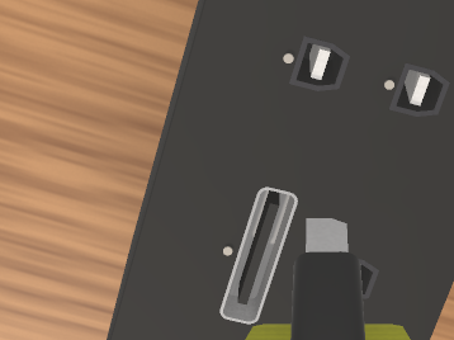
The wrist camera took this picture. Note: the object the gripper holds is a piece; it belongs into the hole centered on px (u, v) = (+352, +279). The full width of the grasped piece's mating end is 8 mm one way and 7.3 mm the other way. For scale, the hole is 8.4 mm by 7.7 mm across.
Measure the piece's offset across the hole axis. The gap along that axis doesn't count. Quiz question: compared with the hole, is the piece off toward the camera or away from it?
Toward it
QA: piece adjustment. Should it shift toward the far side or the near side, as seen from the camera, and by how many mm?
Far side, 28.4 mm
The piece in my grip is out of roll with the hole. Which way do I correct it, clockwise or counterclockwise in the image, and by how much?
Clockwise, by 17.0°.
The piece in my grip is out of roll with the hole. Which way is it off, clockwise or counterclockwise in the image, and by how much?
Counterclockwise, by 17.0°.
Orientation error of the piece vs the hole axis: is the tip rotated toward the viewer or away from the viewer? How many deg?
1.5° toward
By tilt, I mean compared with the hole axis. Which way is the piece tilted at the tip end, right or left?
Right
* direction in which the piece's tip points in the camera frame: [-0.01, -0.36, 0.93]
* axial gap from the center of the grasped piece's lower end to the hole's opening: 25.2 mm
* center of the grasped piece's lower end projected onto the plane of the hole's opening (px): (322, 165)
